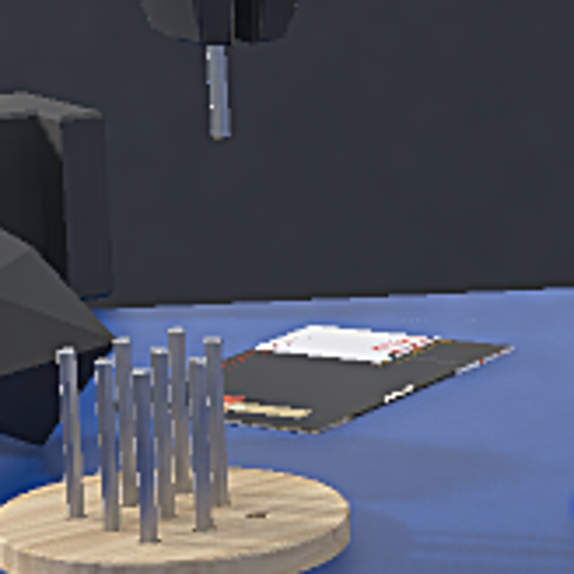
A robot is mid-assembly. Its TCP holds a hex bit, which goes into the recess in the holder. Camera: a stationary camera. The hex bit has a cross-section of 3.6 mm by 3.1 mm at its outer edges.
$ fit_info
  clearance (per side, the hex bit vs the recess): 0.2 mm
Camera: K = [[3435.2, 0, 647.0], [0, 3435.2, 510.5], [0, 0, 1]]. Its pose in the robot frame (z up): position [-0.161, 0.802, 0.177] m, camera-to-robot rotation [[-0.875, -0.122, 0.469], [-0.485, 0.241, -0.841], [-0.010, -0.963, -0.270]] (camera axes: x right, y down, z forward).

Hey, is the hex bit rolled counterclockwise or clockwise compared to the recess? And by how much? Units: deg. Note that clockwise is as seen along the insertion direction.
Can't tell exactly from this view: probably between 57° clockwise and 25° counterclockwise. A closer look or another angle would help.

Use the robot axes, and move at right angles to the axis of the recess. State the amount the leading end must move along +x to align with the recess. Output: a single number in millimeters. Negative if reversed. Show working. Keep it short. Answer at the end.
Move right ≈ 3.5 mm, along [-0.81, -0.59, 0.00]
Move farther from the camera ≈ -3.1 mm, along [0.59, -0.81, 0.00]
x: 3.5 × -0.81 + -3.1 × 0.59 = -4.7 mm
So: -4.7

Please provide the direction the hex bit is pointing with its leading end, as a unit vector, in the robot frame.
[-0.01, -0.03, -1.00]

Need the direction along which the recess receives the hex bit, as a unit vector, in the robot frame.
[0.00, 0.00, -1.00]

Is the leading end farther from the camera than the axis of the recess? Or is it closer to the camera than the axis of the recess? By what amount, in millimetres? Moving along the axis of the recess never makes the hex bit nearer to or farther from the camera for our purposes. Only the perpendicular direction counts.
Can't tell exactly from this view: somewhere between 1.0 mm farther and 11.0 mm farther. A closer look or another angle would help.

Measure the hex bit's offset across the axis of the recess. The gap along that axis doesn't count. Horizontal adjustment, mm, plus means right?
3.5 mm
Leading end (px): (221, 136)
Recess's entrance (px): (257, 515)
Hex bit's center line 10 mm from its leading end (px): (217, 81)
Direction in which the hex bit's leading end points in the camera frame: [0.03, 0.96, 0.29]
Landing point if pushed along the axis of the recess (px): (238, 511)
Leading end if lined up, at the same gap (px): (241, 138)
